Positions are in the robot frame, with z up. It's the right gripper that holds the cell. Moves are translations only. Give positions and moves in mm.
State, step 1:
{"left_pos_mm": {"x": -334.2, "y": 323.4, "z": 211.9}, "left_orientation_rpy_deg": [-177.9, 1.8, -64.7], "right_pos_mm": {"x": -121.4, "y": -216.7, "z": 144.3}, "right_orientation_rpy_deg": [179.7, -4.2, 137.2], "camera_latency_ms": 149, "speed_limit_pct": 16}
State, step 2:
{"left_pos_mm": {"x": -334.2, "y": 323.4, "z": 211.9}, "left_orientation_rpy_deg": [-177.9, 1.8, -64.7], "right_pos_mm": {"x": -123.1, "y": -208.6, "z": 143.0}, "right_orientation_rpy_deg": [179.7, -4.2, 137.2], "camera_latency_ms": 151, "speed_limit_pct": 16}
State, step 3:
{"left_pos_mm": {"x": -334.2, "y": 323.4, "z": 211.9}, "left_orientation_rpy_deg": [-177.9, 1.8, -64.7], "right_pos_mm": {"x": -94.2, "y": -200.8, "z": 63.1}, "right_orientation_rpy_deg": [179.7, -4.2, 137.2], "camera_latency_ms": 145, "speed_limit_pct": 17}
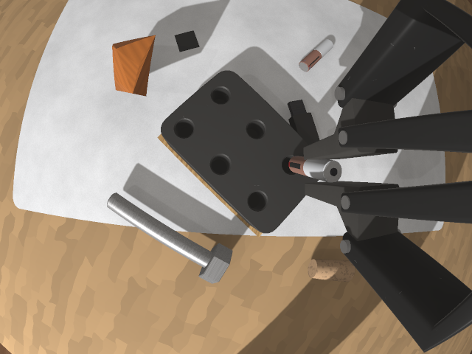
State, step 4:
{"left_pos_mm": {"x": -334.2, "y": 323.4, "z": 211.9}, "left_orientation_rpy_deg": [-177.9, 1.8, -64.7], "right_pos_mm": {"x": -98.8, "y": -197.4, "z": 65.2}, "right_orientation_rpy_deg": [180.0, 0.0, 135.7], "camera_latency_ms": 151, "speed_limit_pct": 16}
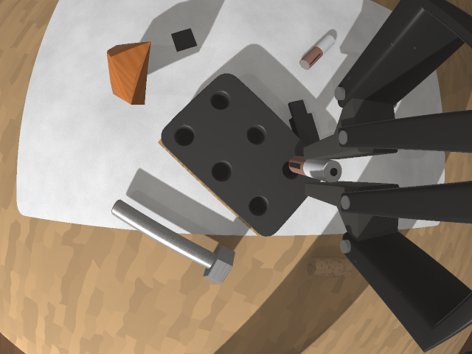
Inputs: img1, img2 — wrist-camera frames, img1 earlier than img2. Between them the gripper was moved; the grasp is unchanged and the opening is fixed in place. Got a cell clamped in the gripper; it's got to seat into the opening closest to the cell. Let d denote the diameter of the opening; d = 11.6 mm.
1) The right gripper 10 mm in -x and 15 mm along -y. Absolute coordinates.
{"x": -108.8, "y": -212.4, "z": 65.2}
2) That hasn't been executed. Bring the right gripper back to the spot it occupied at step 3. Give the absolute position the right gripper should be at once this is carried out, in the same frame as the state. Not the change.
{"x": -94.2, "y": -200.8, "z": 63.1}
